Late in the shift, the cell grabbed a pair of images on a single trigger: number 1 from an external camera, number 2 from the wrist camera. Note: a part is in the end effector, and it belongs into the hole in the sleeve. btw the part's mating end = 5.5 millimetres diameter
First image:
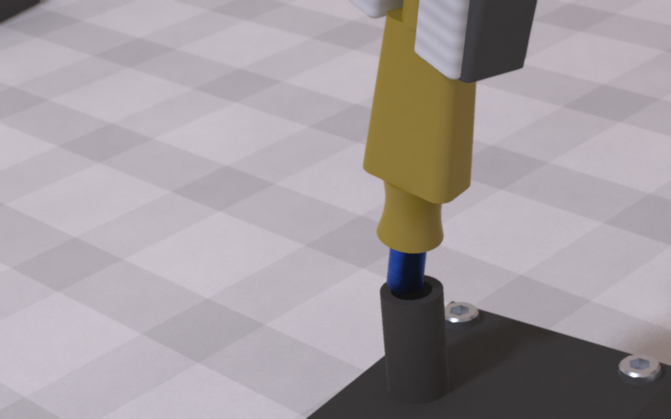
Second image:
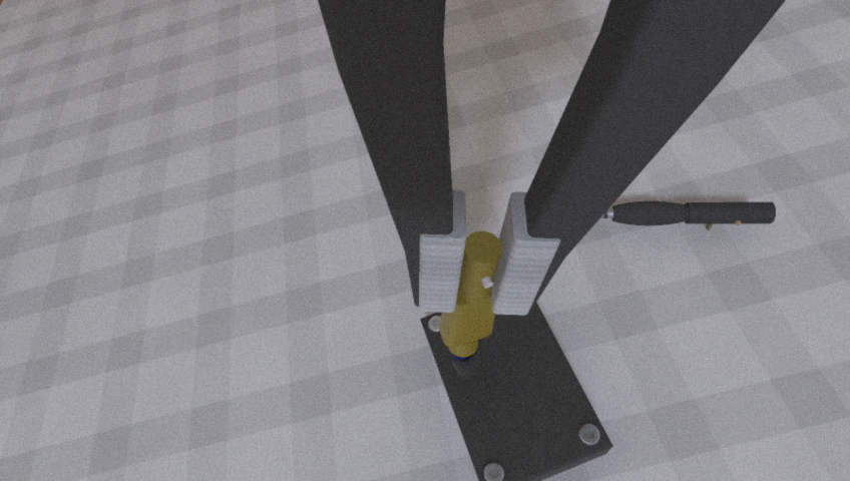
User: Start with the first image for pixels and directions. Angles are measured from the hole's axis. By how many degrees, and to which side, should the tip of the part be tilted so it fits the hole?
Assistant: 8.1° to the right

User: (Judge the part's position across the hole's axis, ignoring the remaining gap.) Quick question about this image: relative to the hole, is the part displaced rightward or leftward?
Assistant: It's displaced leftward.

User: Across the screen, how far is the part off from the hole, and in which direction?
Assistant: 1.0 mm to the left

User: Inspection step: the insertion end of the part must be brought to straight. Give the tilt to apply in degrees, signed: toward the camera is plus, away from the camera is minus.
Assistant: 8.5°

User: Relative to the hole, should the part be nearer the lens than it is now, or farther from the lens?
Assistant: Nearer
